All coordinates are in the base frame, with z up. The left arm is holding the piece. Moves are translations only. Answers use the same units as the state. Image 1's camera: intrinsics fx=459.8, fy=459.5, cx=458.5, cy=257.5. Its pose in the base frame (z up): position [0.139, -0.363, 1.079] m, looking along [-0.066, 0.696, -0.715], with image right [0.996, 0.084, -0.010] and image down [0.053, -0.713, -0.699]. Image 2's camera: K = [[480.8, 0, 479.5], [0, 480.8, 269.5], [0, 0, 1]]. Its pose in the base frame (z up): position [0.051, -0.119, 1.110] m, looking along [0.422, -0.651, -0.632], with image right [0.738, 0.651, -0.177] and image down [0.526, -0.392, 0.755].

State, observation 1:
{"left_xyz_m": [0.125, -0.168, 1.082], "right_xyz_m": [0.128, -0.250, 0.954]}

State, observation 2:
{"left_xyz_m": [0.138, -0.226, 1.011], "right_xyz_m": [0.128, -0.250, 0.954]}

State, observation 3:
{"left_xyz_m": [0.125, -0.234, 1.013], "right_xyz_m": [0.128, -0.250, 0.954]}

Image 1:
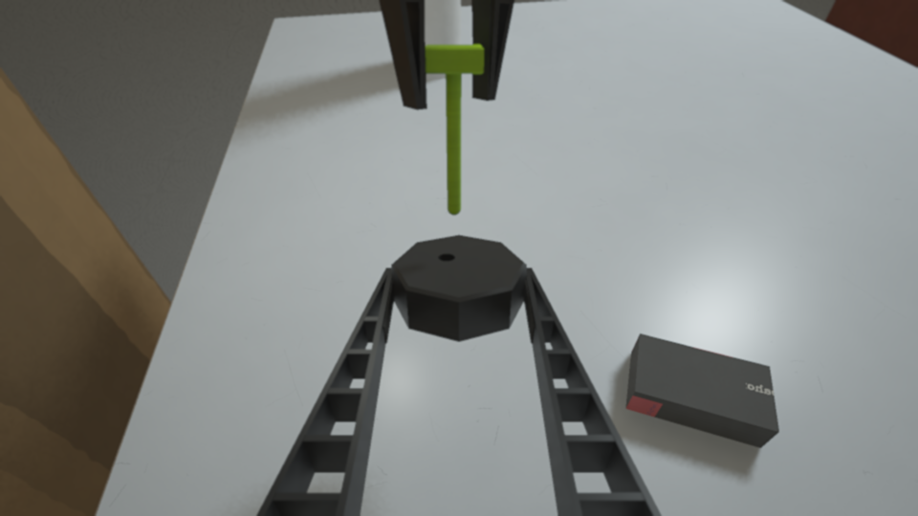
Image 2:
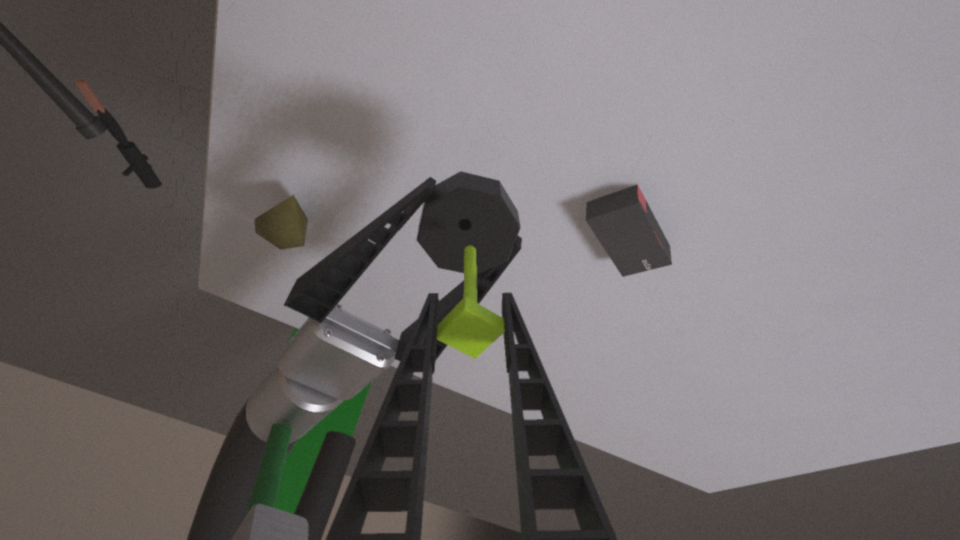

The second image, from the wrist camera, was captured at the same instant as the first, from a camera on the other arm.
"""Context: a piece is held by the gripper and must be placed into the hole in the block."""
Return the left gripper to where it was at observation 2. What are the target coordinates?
[0.138, -0.226, 1.011]
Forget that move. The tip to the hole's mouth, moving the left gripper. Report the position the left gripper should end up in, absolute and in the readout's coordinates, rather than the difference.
[0.123, -0.239, 0.998]
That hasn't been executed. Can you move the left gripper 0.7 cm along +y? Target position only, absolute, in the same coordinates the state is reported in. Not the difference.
[0.125, -0.227, 1.013]
